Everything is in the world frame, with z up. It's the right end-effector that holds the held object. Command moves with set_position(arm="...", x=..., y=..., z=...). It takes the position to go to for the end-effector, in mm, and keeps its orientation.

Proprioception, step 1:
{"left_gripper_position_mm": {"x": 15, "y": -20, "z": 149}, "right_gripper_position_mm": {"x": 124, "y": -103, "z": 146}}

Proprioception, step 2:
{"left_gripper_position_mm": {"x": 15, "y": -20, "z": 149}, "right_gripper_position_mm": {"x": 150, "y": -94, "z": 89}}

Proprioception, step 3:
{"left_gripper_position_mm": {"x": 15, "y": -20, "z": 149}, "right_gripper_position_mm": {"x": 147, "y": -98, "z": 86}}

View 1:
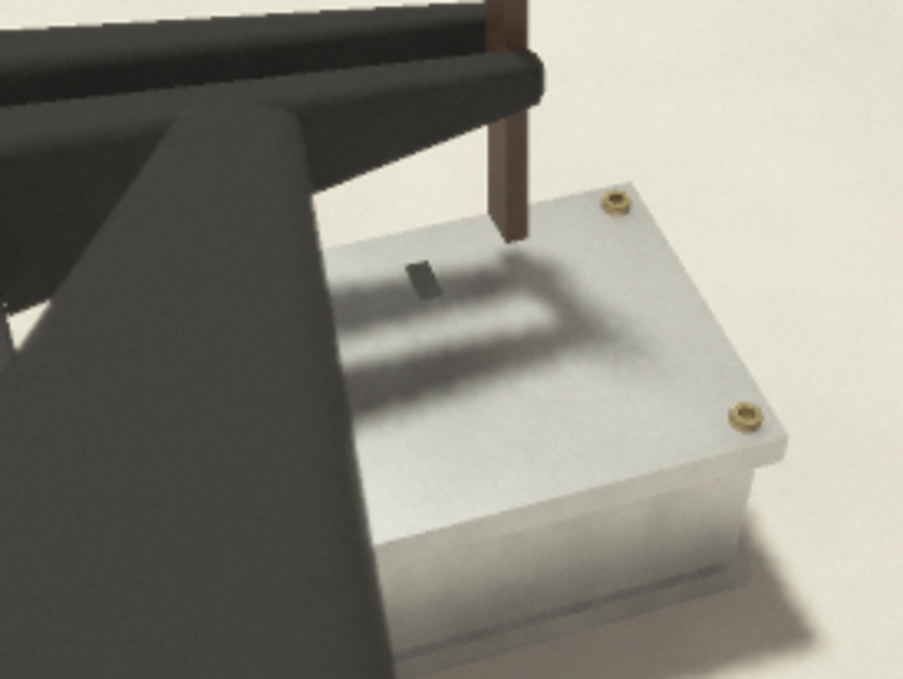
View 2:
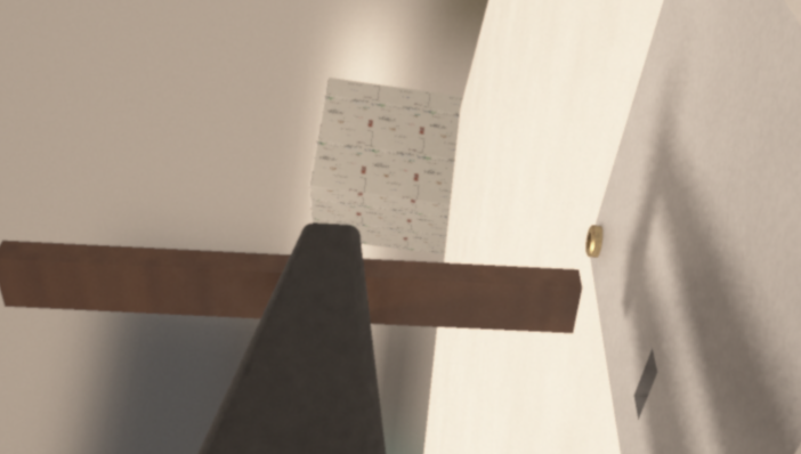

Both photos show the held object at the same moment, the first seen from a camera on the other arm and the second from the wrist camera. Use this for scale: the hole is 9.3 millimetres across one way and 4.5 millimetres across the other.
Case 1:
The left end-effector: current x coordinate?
15 mm
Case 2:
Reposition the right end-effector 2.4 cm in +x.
set_position(arm="right", x=171, y=-98, z=86)
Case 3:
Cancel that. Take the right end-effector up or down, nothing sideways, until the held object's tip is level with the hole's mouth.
set_position(arm="right", x=147, y=-98, z=78)
